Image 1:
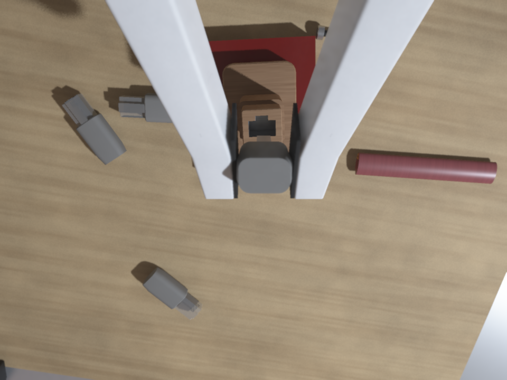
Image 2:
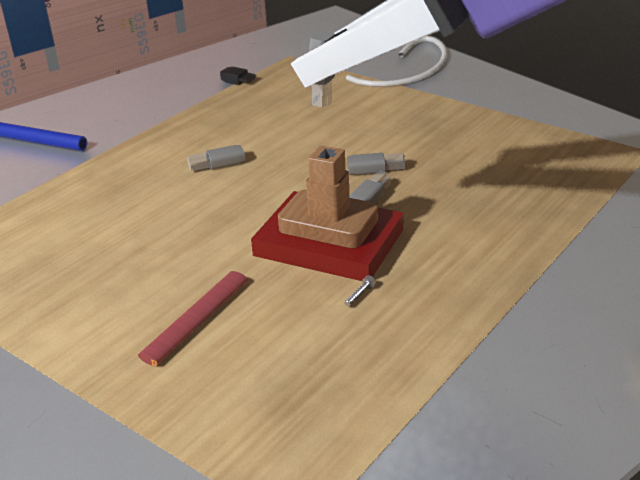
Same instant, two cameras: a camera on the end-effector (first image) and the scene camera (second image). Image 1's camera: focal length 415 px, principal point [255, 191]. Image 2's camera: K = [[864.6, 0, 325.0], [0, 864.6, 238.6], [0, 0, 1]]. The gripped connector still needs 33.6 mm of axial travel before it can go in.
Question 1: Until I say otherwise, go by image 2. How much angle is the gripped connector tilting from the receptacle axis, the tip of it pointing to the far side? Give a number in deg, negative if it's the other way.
1.0

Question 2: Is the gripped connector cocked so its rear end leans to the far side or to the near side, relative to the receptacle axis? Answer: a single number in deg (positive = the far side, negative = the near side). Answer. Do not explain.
-1.0

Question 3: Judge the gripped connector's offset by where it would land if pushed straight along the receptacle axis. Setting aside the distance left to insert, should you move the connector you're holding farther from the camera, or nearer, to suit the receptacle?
Nearer

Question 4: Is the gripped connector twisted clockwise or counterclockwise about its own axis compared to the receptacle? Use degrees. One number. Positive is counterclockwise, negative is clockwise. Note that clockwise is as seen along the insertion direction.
-2.7

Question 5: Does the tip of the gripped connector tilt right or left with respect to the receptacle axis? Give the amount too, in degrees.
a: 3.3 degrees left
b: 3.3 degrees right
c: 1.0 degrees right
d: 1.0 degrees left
a

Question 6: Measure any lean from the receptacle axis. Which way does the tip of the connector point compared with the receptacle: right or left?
Left
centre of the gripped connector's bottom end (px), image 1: [263, 150]
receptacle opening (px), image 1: [262, 128]
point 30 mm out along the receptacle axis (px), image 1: [263, 143]
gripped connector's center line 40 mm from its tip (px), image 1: [264, 174]
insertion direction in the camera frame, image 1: [0.00, -0.33, 0.94]
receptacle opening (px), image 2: [326, 153]
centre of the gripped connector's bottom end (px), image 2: [321, 102]
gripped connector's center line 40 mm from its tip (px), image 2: [322, 38]
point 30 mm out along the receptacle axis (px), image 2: [324, 108]
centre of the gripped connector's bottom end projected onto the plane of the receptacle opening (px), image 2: [323, 153]
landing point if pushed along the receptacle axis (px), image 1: [262, 132]

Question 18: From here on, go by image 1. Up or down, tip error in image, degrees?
Down 3.4°

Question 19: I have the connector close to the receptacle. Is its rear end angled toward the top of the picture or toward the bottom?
Top
